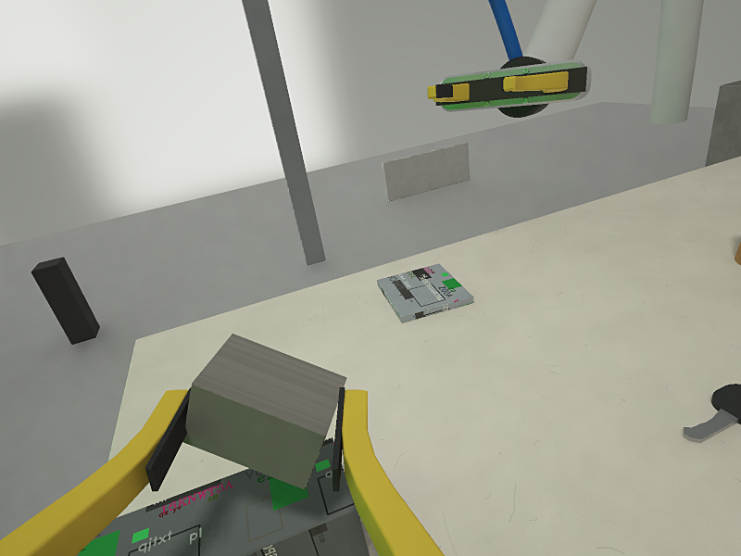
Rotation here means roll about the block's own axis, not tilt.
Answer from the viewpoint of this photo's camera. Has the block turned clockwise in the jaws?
Yes
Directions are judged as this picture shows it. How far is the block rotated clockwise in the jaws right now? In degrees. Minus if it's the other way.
+18
